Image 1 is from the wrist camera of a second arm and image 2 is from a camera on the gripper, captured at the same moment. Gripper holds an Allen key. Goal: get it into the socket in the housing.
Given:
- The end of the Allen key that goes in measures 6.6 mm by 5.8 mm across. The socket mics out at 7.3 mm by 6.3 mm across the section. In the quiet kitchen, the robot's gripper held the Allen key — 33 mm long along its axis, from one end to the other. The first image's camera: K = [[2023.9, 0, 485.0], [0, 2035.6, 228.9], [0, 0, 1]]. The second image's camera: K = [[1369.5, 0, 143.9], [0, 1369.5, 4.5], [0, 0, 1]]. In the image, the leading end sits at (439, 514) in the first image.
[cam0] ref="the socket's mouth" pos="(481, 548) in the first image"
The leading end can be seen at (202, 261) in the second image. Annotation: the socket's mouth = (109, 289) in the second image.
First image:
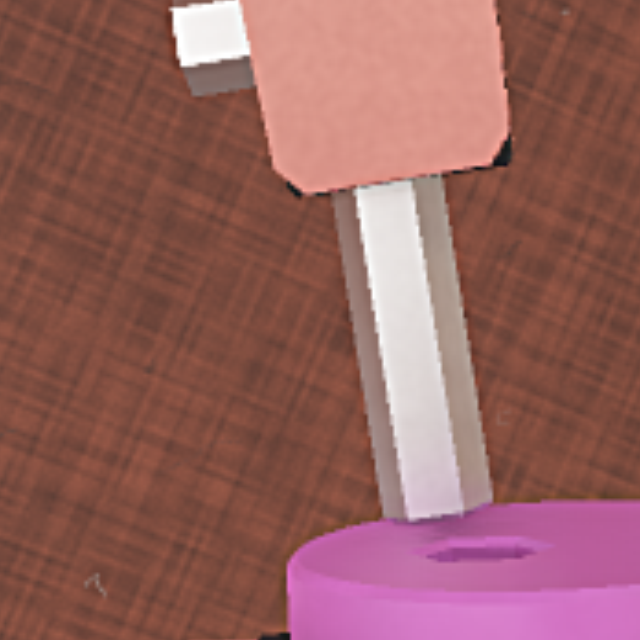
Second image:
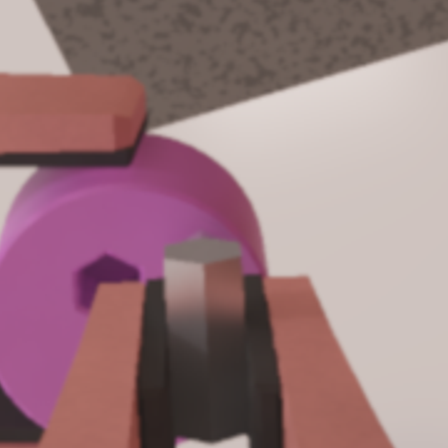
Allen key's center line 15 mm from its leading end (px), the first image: (399, 265)
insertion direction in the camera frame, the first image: [0.05, 1.00, 0.02]
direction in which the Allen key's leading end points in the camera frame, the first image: [0.16, 0.99, 0.02]
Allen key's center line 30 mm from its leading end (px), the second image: (209, 383)
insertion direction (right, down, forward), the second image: [0.02, -0.24, 0.97]
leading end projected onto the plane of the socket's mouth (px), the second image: (202, 259)
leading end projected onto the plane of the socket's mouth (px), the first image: (439, 522)
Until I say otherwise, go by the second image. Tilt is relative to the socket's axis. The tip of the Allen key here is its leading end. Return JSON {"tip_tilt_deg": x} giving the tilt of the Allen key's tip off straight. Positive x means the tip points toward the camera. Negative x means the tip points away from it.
{"tip_tilt_deg": -6}
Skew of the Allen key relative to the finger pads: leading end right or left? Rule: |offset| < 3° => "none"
none
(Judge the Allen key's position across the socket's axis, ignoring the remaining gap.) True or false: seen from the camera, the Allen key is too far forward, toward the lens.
True
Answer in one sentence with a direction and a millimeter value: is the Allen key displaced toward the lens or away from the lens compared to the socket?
It is displaced 3 mm toward the lens.
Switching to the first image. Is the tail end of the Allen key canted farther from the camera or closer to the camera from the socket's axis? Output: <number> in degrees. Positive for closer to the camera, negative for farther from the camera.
0
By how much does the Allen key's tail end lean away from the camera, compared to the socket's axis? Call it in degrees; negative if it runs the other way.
0
